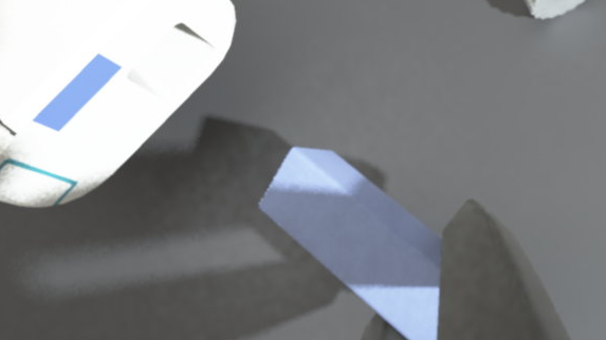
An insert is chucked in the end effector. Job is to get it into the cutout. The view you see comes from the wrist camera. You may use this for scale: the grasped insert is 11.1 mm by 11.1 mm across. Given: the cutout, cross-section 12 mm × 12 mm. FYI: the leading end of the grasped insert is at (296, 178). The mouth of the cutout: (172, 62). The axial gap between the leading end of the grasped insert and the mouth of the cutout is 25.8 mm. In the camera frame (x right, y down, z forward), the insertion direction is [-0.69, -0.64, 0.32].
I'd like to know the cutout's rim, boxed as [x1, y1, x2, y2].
[123, 19, 217, 101]
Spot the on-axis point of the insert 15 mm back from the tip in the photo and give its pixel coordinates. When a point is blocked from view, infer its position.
(363, 235)
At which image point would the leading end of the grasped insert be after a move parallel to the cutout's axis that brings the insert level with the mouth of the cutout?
(196, 75)
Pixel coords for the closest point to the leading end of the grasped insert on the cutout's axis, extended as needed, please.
(275, 169)
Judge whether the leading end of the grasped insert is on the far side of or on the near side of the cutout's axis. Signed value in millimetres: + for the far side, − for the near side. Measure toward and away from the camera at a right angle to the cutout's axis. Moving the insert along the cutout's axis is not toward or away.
7.0
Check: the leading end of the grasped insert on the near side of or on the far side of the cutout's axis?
Far side
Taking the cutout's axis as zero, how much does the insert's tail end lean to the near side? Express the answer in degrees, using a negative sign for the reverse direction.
6
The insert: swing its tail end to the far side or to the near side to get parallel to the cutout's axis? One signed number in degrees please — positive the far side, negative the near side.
6
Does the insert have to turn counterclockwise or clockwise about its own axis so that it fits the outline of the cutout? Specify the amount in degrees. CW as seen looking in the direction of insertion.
17 degrees clockwise
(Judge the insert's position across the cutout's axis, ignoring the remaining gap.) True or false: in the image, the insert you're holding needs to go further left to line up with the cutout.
True
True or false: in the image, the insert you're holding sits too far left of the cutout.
False
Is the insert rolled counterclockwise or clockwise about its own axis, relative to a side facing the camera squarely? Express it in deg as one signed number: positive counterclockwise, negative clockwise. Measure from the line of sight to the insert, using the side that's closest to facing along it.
21
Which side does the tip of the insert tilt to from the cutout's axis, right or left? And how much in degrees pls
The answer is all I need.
5 degrees left
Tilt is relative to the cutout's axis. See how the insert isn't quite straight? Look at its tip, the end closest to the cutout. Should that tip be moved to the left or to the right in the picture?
Right
